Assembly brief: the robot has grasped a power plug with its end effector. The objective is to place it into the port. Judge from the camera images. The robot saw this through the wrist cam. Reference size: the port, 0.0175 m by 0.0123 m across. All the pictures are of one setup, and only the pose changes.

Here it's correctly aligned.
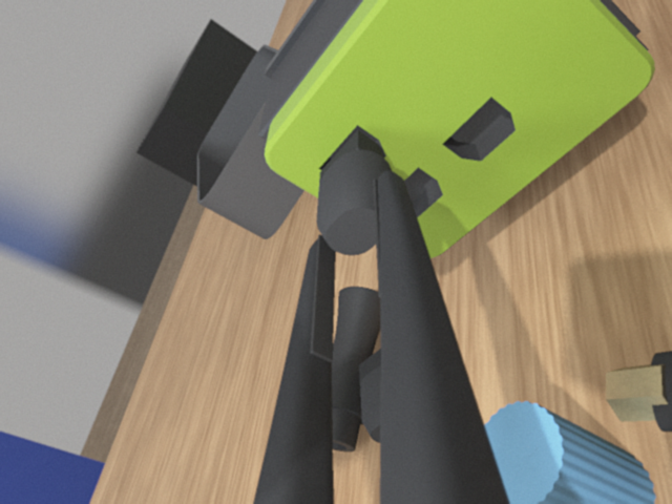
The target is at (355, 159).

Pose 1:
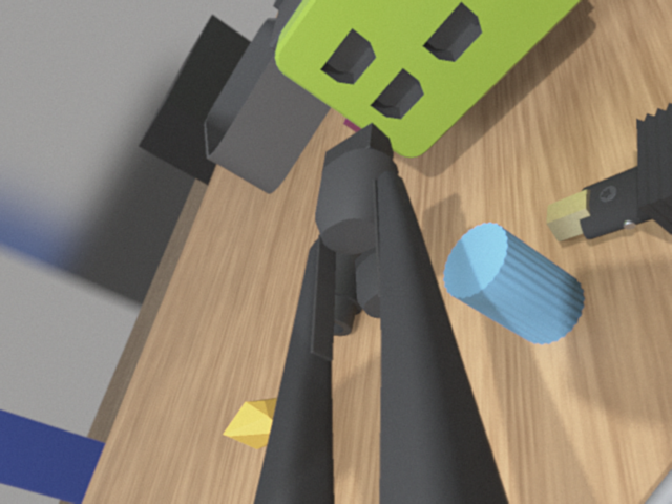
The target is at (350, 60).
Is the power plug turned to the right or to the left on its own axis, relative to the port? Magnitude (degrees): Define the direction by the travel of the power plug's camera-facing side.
9 degrees right
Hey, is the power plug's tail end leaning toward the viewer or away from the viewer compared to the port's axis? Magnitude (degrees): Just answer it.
12 degrees away
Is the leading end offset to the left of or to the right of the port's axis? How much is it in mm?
3.3 mm right
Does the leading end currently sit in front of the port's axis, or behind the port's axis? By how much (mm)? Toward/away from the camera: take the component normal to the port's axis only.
2.5 mm behind
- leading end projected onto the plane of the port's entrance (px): (360, 67)
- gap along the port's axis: 50.4 mm

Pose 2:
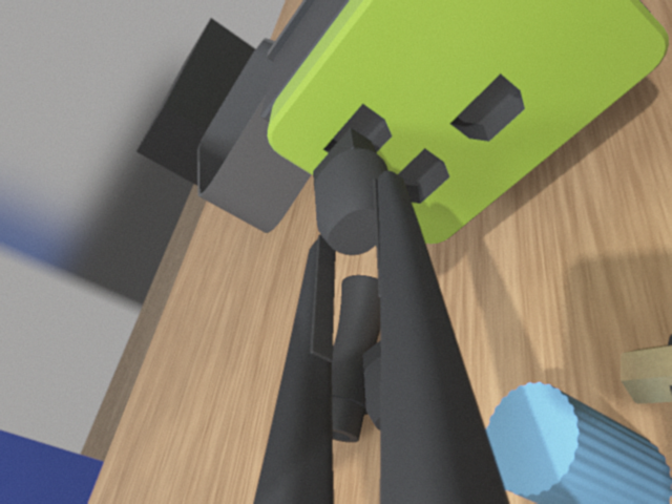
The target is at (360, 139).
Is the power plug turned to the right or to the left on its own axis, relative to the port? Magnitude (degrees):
0 degrees
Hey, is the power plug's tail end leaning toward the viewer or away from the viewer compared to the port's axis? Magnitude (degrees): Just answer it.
2 degrees away
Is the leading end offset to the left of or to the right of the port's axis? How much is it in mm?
3.3 mm left
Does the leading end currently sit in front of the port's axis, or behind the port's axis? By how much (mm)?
4.9 mm behind
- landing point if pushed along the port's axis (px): (348, 155)
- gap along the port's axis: 2.2 mm

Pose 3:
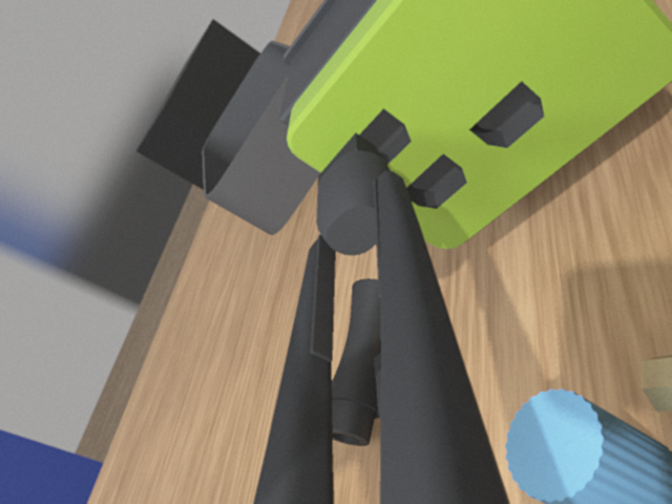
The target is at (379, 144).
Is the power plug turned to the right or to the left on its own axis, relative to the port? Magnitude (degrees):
1 degree left
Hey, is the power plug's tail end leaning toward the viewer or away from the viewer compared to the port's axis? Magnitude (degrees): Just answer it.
2 degrees toward
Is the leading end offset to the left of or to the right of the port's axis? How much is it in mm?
7.3 mm left
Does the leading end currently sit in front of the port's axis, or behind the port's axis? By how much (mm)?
5.1 mm behind
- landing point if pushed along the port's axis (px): (353, 161)
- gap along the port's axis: 2.0 mm

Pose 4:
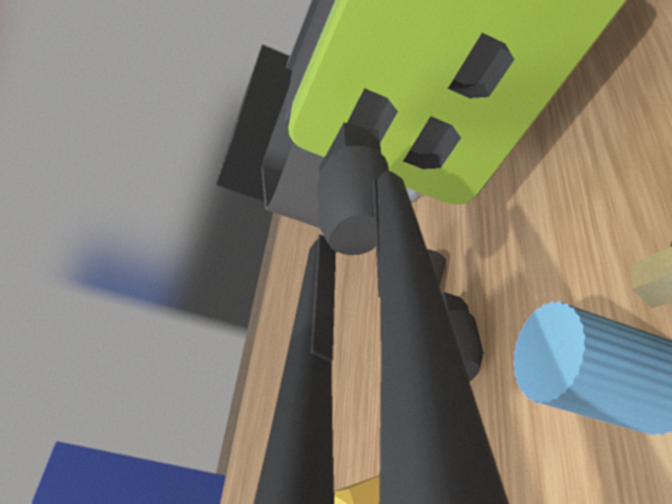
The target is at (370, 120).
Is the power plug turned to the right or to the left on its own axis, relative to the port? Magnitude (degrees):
1 degree left
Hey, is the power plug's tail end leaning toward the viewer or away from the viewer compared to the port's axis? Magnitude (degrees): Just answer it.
10 degrees away
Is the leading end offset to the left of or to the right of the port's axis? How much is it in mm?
5.7 mm left
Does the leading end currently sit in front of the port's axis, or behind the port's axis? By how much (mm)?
2.5 mm in front
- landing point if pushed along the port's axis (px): (350, 114)
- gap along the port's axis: 19.6 mm

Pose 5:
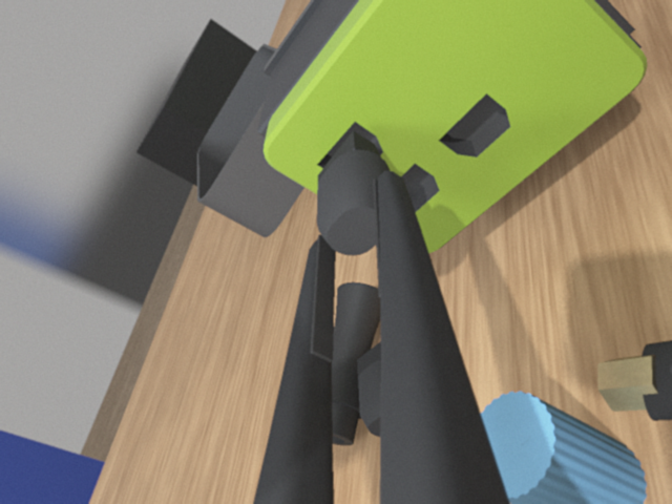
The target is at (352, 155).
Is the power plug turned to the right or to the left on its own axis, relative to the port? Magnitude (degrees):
2 degrees left
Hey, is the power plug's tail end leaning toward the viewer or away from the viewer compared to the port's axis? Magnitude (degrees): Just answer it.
1 degree toward
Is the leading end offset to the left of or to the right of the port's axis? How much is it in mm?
0.1 mm left
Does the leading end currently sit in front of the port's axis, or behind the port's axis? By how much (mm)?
0.1 mm in front
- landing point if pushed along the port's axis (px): (352, 155)
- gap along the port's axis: 4.1 mm

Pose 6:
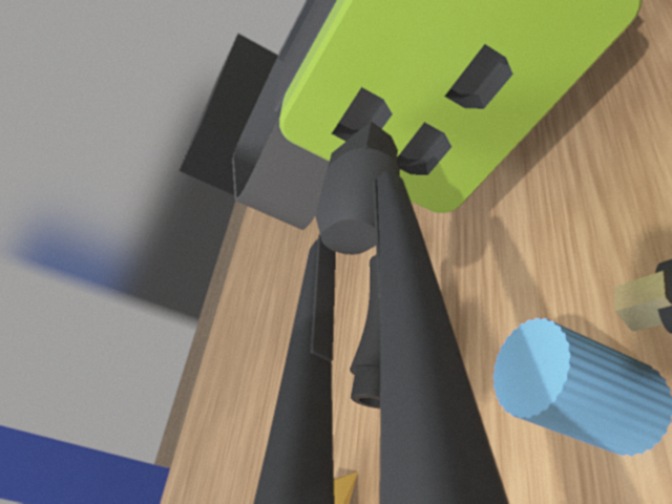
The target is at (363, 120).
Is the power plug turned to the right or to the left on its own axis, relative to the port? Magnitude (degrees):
9 degrees right
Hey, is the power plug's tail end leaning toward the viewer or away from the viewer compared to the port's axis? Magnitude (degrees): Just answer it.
13 degrees away
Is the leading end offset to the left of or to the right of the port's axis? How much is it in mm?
0.7 mm right
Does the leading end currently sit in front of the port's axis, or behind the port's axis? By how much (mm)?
1.9 mm in front
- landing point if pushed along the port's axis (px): (365, 114)
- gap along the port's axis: 18.1 mm

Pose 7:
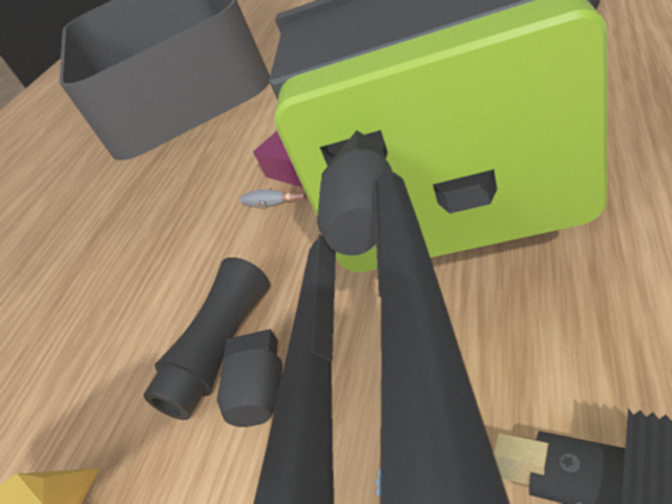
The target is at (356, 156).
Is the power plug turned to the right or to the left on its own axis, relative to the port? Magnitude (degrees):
38 degrees left
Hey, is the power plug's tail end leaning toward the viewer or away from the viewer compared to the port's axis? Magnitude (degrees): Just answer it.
0 degrees
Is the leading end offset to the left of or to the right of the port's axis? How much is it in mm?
0.1 mm left
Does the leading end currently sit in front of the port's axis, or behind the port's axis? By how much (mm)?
0.1 mm behind
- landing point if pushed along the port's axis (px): (356, 157)
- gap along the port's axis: 2.4 mm
